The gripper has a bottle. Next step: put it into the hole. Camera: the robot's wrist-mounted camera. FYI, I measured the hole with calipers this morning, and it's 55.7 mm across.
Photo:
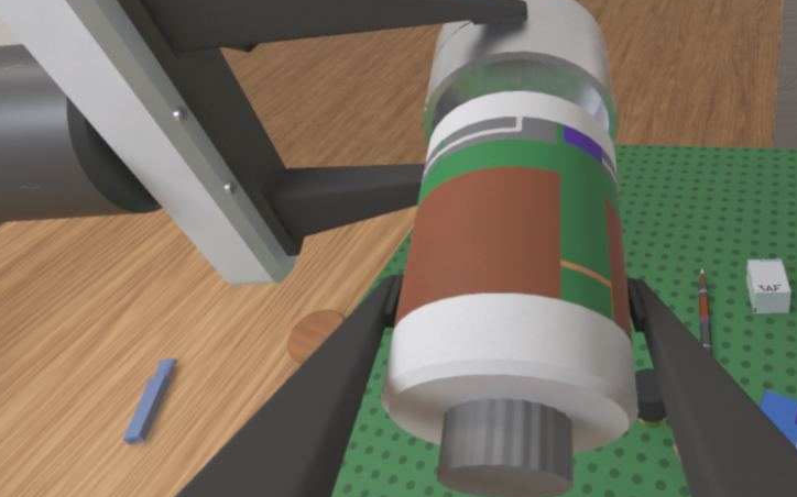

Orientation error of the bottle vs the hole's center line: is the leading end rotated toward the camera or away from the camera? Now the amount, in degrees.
1° toward
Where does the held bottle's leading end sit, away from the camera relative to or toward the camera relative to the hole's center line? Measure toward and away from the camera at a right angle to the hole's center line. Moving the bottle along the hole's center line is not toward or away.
toward
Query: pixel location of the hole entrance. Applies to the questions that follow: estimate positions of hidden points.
(520, 132)
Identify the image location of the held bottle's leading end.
(521, 158)
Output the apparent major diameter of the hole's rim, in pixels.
176
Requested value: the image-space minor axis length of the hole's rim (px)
130
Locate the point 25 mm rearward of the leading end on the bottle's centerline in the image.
(517, 226)
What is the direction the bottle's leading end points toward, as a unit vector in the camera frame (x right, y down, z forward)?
[0.06, -0.77, 0.64]
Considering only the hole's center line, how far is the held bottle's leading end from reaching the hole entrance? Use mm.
16 mm
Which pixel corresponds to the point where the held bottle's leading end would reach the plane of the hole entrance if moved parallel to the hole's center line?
(521, 121)
